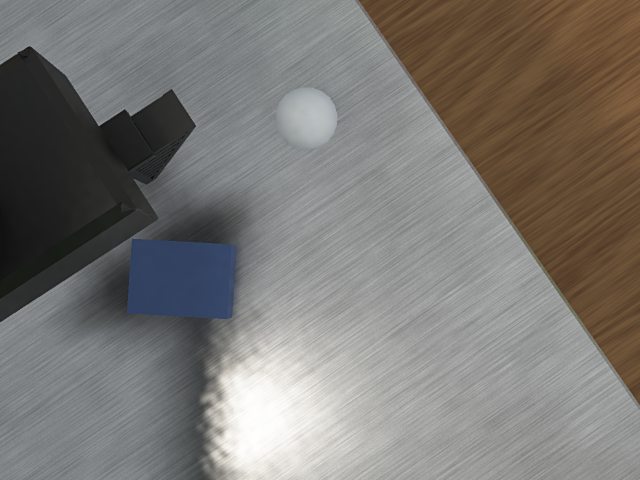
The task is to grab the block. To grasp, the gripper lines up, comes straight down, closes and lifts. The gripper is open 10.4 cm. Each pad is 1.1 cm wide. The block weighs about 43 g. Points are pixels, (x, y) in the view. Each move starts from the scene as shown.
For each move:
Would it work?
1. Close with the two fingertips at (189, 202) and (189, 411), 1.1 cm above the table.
Yes
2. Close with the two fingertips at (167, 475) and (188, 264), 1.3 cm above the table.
No
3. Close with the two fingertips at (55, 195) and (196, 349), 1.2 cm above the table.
No
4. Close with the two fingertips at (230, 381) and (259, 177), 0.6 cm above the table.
No
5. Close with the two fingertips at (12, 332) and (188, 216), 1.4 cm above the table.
No
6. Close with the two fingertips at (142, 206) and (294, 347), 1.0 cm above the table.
No
